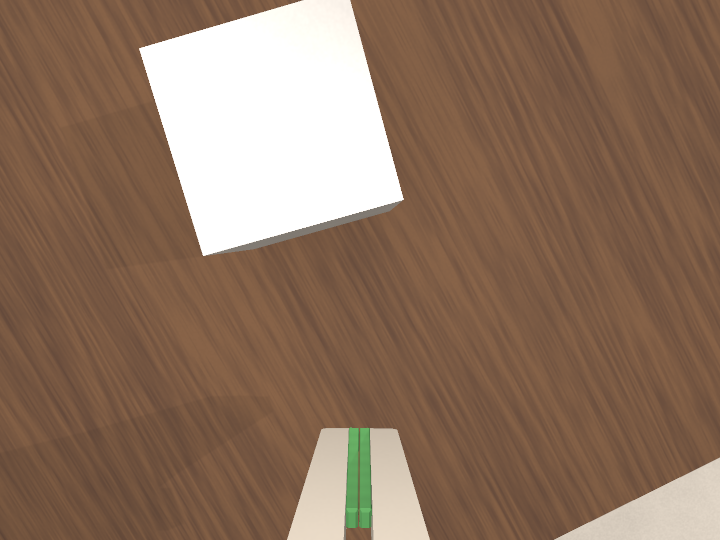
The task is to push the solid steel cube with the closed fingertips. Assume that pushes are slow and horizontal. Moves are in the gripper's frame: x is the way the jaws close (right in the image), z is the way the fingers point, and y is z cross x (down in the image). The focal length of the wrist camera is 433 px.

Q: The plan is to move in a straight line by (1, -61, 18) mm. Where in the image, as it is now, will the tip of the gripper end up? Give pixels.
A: (367, 157)

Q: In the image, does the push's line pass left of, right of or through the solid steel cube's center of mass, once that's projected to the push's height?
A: Right of it

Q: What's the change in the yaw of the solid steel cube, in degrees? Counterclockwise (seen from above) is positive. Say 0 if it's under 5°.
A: 20
